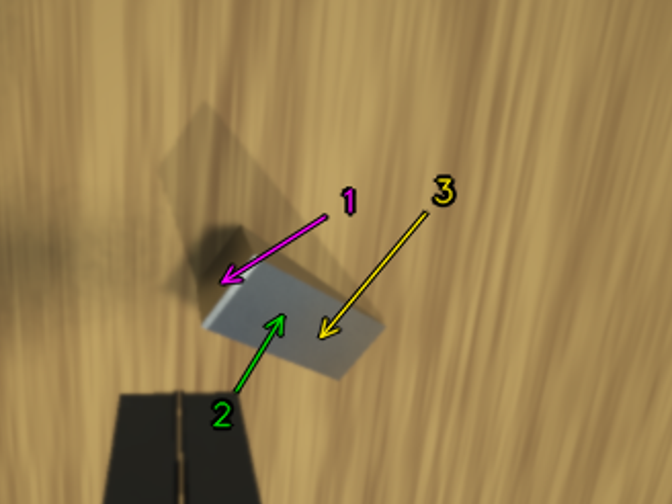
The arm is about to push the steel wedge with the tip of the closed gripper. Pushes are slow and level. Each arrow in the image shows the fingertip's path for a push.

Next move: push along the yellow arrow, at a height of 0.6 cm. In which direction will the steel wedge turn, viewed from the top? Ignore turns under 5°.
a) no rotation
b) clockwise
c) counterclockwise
b
